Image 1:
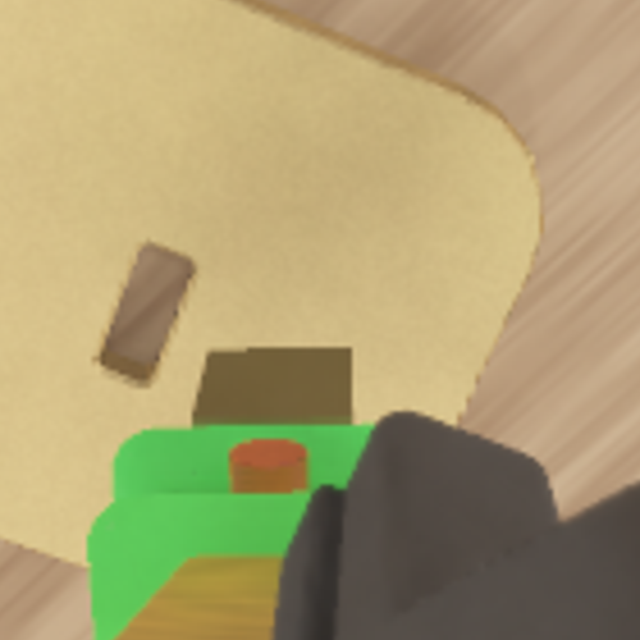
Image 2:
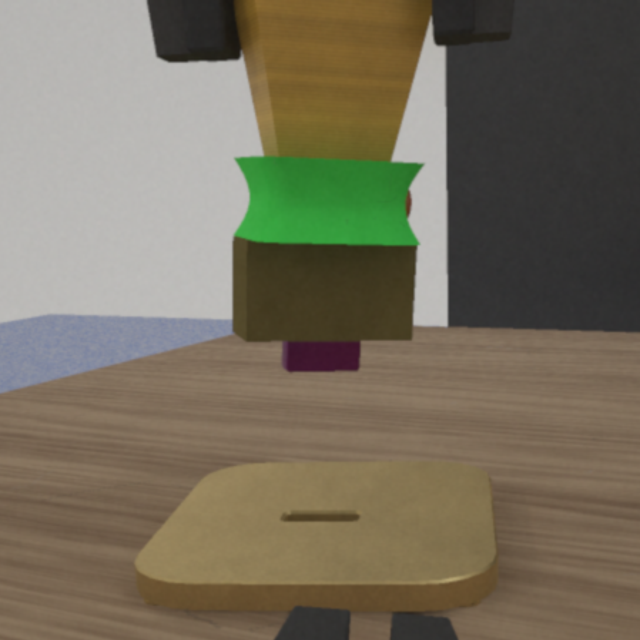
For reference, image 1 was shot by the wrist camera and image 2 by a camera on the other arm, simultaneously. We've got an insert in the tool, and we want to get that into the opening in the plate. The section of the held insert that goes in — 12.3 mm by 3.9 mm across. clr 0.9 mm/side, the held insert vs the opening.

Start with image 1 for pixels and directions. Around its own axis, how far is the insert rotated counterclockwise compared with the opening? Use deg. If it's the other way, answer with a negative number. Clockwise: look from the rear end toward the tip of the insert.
23
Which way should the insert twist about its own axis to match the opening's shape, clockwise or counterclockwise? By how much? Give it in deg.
23 deg clockwise
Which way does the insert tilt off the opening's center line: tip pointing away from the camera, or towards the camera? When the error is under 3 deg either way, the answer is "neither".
away
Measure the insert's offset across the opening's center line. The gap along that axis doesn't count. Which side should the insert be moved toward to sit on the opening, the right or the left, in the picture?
left
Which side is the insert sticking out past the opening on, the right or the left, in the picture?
right
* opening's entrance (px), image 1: (145, 316)
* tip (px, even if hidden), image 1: (287, 483)
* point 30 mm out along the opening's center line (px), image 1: (99, 451)
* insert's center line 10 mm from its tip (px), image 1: (283, 533)
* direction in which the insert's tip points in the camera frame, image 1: [-0.05, -0.36, 0.93]
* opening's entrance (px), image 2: (321, 515)
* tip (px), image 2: (320, 369)
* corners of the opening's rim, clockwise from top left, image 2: (286, 511), (360, 511), (357, 520), (282, 520)
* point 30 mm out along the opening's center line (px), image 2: (313, 355)
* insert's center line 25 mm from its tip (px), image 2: (325, 210)
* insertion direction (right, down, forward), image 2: [0.04, 0.95, 0.31]
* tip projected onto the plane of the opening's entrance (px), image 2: (328, 543)
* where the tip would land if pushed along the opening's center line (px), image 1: (302, 343)
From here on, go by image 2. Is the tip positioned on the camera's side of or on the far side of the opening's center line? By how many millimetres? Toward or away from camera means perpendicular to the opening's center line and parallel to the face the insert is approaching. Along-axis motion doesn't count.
15.5 mm to the camera's side
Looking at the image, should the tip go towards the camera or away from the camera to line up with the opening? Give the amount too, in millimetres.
15.5 mm away
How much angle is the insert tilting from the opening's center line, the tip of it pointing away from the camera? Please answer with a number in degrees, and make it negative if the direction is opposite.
0
